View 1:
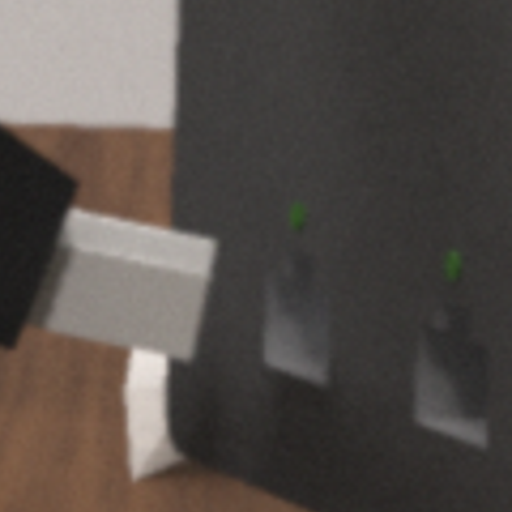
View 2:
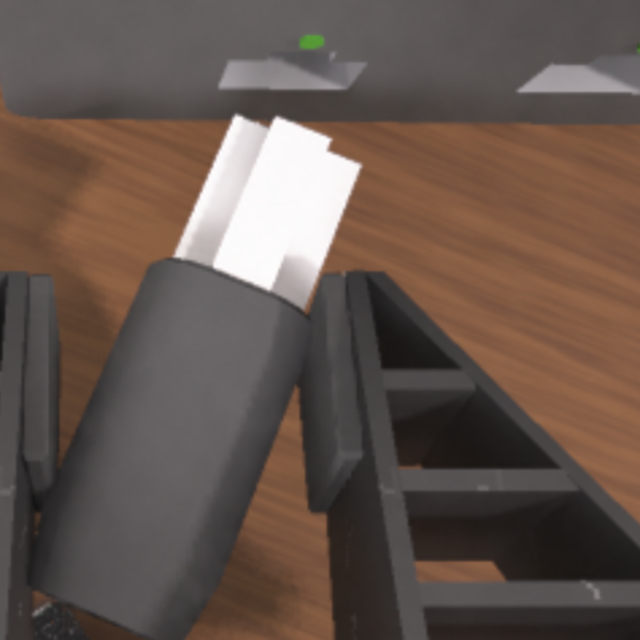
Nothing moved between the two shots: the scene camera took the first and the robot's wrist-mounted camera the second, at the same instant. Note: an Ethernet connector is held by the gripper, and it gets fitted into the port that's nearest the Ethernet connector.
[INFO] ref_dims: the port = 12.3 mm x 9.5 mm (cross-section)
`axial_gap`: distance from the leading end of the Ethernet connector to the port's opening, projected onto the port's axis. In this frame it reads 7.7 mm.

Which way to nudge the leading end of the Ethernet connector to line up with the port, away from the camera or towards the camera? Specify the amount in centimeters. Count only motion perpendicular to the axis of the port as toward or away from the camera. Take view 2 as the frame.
away, 0.12 cm
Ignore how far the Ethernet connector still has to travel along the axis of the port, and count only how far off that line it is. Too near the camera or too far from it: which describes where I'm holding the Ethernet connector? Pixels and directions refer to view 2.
Too near the camera.
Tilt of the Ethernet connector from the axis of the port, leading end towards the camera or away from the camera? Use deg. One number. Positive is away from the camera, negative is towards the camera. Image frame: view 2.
16
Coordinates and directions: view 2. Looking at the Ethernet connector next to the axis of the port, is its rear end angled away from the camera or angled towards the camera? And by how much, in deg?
towards, 16°
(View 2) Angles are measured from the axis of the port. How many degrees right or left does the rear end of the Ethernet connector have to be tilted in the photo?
21° right.
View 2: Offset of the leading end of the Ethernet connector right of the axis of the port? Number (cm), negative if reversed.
0.00
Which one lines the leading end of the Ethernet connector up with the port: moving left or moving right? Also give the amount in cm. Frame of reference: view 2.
0.00 cm
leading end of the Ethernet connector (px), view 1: (202, 313)
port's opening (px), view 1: (296, 327)
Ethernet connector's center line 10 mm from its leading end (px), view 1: (74, 285)
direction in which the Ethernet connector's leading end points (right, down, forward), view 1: [0.97, 0.21, -0.14]
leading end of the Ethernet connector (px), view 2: (291, 155)
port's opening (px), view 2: (290, 75)
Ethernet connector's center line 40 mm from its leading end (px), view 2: (117, 576)
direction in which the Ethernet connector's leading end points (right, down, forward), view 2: [0.39, -0.88, 0.26]
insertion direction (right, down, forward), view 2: [0.00, -1.00, 0.08]
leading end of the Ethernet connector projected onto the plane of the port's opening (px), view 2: (290, 71)
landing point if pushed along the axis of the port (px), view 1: (295, 312)
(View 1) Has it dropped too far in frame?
No
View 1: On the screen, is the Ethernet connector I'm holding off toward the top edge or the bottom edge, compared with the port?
top
